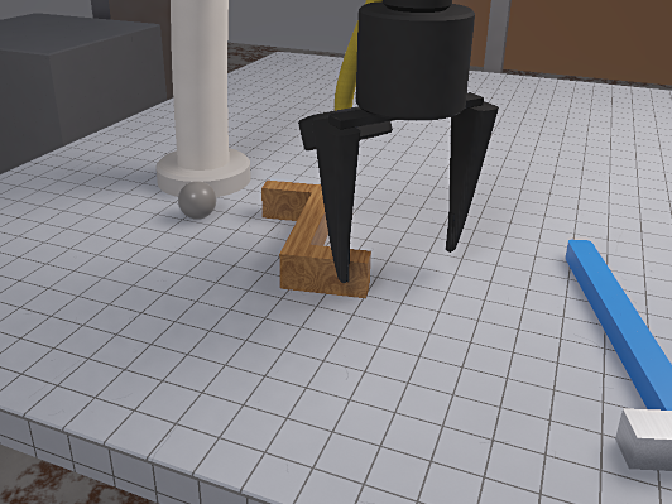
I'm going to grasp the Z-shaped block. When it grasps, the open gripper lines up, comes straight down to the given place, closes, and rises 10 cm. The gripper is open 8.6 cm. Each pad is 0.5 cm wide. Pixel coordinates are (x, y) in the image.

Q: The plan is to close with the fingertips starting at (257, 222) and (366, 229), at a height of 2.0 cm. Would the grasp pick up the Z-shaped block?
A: Yes.
